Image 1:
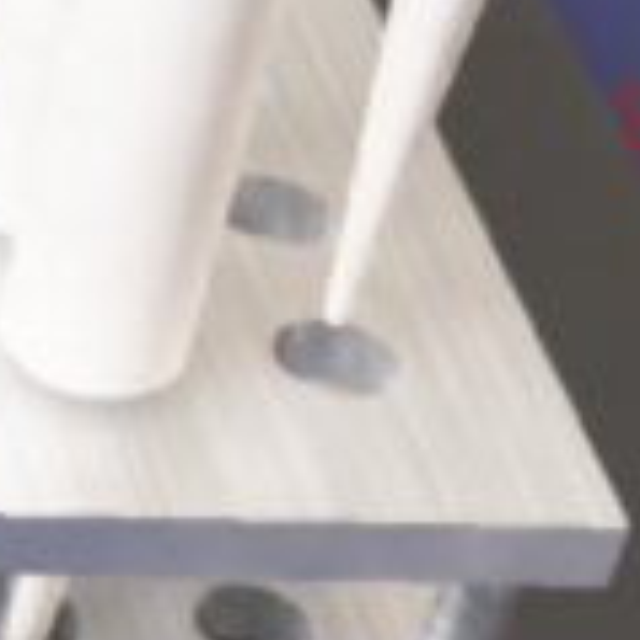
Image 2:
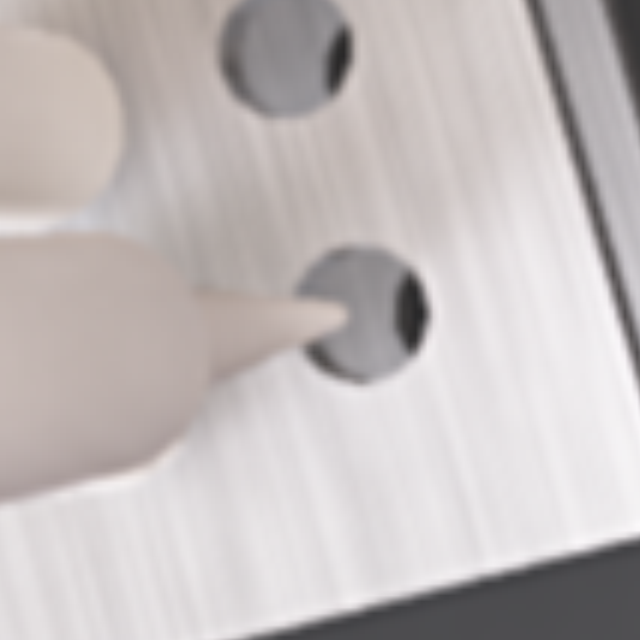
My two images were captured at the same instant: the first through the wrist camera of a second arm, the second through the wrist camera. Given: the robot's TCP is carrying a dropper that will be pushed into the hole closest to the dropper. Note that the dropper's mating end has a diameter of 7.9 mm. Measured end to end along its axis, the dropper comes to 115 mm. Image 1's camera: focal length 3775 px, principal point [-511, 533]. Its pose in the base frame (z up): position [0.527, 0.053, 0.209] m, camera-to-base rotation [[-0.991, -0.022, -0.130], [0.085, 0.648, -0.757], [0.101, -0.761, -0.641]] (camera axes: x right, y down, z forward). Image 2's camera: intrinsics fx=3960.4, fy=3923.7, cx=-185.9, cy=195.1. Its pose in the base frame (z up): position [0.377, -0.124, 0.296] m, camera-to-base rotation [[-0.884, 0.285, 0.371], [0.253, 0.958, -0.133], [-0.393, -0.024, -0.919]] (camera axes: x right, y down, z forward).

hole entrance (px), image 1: [335, 357]
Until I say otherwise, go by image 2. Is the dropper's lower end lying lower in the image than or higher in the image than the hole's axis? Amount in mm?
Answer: 0 mm
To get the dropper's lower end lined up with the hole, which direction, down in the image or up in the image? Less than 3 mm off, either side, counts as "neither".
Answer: neither
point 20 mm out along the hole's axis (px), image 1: [412, 109]
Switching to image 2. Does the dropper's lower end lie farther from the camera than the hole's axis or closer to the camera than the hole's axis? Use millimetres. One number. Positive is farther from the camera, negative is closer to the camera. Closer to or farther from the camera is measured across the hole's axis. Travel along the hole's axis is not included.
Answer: 1
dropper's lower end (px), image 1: [335, 317]
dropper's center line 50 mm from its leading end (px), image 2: [53, 361]
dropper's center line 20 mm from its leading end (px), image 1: [414, 71]
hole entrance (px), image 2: [360, 314]
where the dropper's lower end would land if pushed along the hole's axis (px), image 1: [323, 355]
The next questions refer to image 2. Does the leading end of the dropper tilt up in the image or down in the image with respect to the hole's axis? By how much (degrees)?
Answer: up, 2.3 degrees
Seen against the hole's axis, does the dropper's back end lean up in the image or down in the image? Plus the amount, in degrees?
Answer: down, 2.3 degrees
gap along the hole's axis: 3 mm
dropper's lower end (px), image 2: [333, 315]
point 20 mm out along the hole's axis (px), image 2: [264, 315]
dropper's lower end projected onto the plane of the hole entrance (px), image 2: [348, 315]
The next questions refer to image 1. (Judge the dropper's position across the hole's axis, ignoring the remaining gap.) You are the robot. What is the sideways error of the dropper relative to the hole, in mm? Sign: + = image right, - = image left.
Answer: -1 mm
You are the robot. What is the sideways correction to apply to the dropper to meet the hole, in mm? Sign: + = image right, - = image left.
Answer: +1 mm
